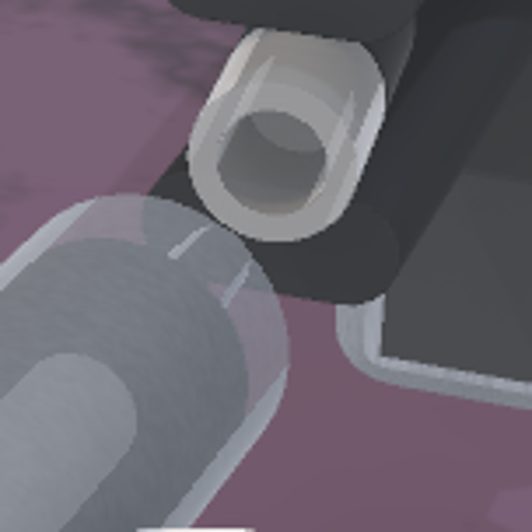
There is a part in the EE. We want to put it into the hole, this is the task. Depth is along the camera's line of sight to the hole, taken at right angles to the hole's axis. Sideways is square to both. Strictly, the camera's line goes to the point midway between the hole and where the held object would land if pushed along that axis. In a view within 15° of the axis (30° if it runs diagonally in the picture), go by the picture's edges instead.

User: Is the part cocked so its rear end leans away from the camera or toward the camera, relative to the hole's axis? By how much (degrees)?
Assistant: toward, 3 deg
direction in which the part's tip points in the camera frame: [0.35, -0.45, 0.82]
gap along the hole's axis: 17 mm

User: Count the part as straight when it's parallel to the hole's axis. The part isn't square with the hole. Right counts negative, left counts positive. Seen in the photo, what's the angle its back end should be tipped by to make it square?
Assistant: -8°

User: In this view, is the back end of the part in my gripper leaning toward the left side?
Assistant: Yes
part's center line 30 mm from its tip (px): [29, 465]
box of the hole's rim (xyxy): [216, 110, 327, 215]
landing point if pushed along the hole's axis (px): [274, 136]
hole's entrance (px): [272, 163]

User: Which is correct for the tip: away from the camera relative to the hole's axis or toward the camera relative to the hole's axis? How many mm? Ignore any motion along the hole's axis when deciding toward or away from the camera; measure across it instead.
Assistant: toward, 2 mm
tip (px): [216, 259]
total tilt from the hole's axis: 8 deg
